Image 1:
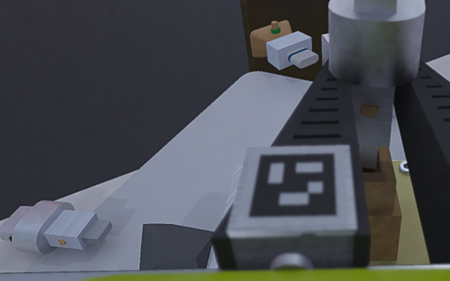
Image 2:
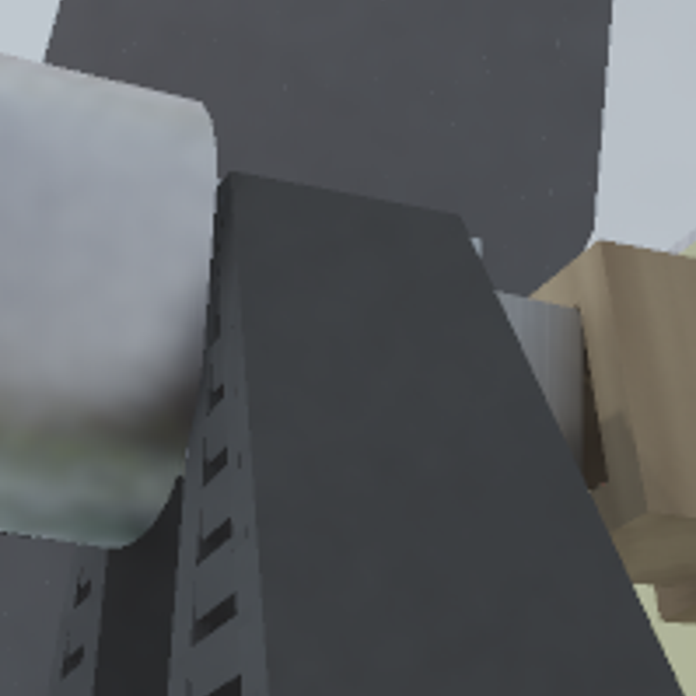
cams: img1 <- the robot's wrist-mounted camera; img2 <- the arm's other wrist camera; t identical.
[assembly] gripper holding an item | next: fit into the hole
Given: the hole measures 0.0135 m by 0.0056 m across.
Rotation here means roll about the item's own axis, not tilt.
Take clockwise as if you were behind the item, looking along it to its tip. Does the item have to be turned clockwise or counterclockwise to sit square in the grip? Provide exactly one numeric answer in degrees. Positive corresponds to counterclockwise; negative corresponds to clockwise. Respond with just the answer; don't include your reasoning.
11
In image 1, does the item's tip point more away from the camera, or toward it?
away
